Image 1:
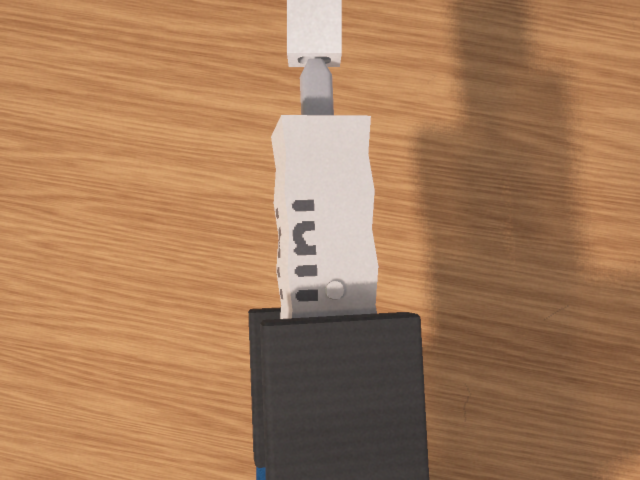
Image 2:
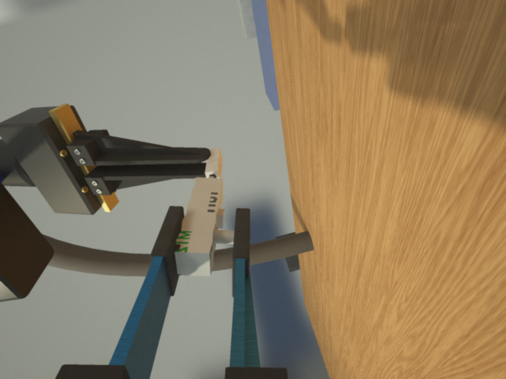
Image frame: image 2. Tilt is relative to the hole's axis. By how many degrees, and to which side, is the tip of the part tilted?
3° to the right
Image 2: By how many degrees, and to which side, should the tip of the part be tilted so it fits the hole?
3° to the left
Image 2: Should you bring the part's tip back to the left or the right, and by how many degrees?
The left, 3°
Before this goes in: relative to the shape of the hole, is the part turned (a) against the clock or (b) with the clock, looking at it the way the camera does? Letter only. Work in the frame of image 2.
b
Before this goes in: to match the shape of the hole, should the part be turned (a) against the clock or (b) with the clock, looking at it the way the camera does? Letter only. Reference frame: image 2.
a
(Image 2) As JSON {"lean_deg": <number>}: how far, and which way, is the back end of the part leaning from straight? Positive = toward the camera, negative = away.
{"lean_deg": 2}
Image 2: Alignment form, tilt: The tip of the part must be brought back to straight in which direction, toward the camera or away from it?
The tip must be brought back 2° toward the camera.
